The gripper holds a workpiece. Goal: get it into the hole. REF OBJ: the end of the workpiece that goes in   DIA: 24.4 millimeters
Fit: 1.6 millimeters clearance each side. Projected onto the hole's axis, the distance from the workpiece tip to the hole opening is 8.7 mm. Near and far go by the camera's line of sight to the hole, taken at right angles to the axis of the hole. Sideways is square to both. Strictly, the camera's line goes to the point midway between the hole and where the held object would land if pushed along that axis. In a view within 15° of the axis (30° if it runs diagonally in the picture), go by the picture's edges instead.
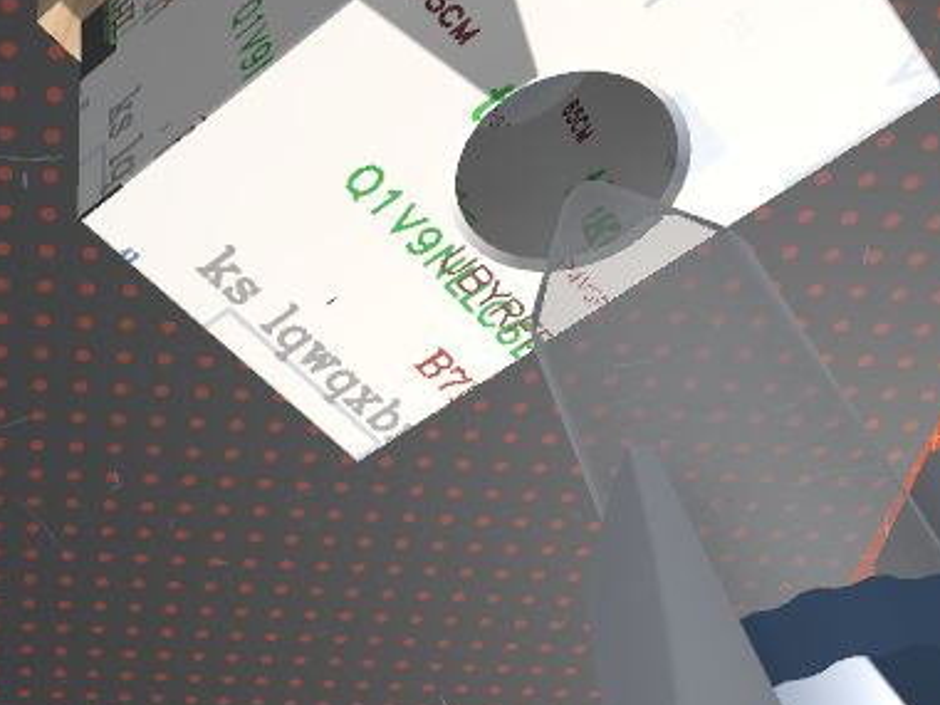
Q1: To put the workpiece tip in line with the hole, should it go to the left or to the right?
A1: left

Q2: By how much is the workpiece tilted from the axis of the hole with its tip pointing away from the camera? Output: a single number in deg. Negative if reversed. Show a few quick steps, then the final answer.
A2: If it were straight, the workpiece would be seen about 37° from end-on
It's seen about 37° from end-on
Its tail end leans 37 - 37 = 0°
=> 0

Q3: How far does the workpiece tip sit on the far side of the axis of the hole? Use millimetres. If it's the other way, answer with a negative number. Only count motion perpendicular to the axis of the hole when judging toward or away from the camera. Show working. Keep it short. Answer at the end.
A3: Tip at (589, 201), hole at (568, 174)
Gap along the axis ≈ 8.7 mm
Pushed straight in, it lands at (570, 164)
Its miss has a component of 8.1 px nearer to the camera
Scale that way ≈ 6.49 px/mm
Offset = 8.1 / 6.49 = 1.2 mm
=> -1.2
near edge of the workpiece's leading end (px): (580, 183)
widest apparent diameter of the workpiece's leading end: 54 px
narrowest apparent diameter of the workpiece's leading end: 40 px
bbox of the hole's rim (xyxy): [457, 76, 680, 263]
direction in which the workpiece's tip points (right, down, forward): [0.00, -0.62, 0.79]
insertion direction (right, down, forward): [0.00, -0.62, 0.78]
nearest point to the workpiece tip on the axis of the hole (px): (586, 212)
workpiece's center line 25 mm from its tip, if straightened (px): (653, 328)
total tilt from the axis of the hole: 0°
